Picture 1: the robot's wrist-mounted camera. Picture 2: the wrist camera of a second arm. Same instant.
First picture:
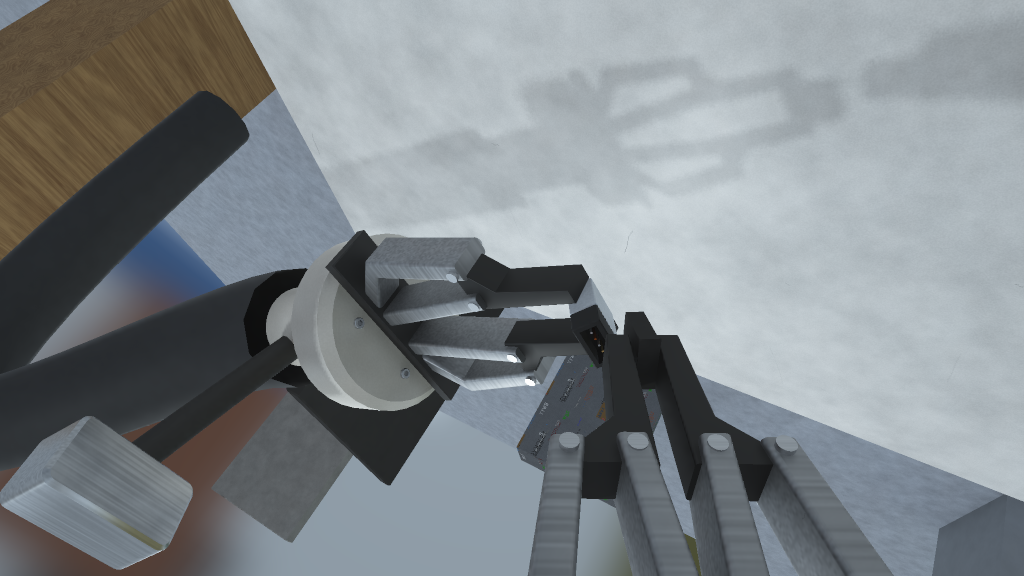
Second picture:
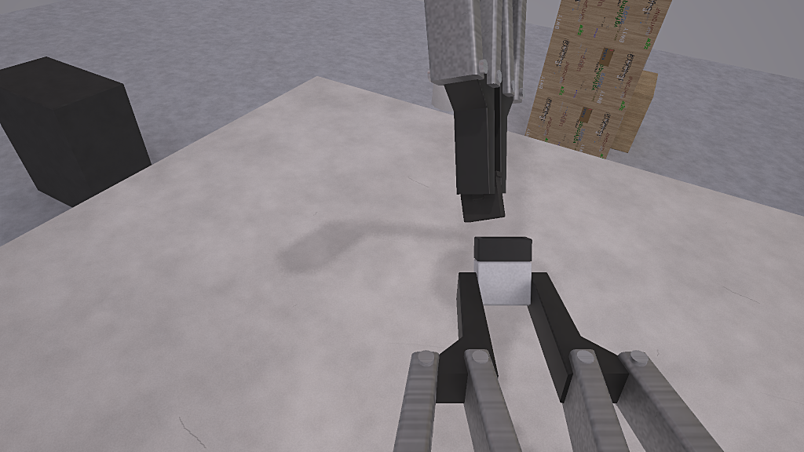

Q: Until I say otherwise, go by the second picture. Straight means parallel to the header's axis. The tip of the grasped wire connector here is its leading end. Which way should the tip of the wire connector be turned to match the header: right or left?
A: Left
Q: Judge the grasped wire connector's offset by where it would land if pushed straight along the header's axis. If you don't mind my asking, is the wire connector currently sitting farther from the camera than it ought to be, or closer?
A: farther
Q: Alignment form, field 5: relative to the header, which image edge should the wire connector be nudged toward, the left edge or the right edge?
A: Right edge
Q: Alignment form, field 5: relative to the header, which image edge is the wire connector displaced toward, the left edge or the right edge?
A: Left edge
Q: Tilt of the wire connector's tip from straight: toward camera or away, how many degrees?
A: Toward, 6.2°
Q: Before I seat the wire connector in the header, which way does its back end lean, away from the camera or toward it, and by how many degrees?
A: Away from the camera, by 6.2 degrees.
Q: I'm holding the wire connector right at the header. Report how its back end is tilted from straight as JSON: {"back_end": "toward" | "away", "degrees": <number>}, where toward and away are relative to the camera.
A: {"back_end": "away", "degrees": 6.2}
